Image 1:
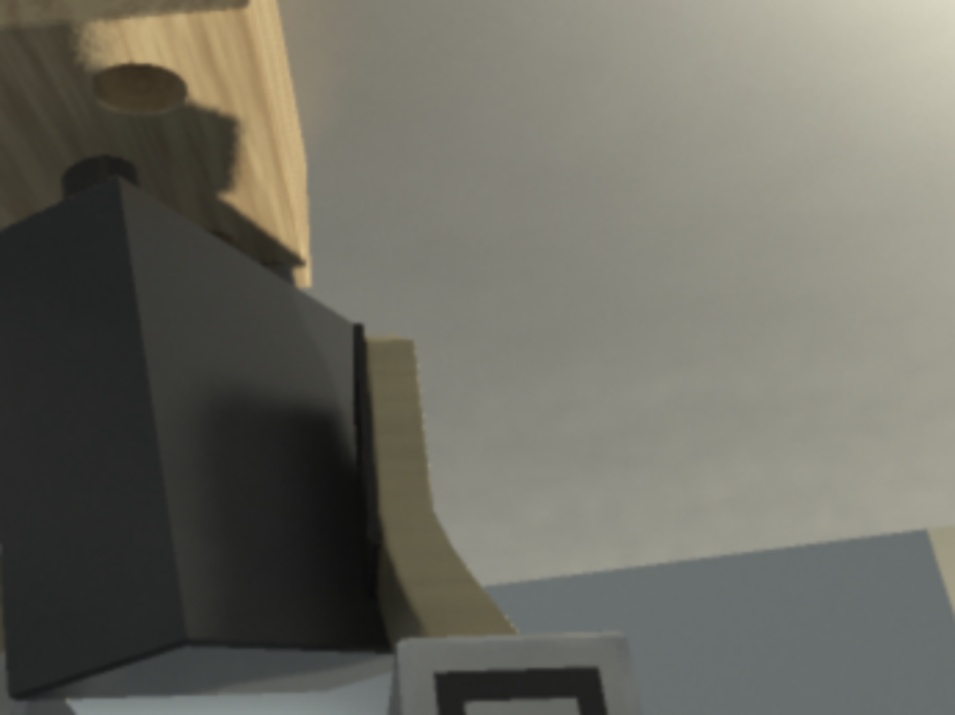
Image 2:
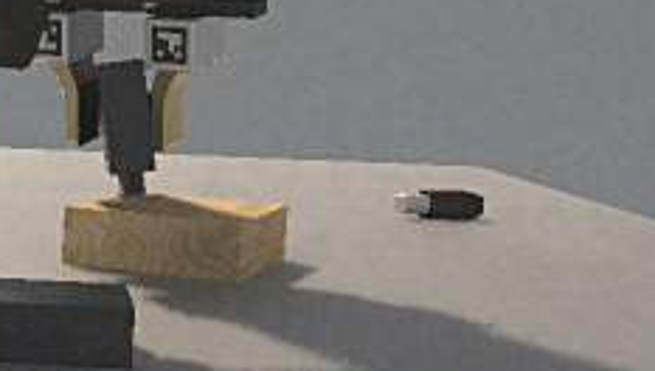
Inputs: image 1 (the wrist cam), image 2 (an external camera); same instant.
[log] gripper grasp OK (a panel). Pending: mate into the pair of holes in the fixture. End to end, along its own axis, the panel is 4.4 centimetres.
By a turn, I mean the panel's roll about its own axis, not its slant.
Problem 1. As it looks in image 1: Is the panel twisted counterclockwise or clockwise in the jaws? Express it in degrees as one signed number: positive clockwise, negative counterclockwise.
-25

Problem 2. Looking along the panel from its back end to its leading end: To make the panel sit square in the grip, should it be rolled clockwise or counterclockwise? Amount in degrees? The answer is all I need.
clockwise, 25°
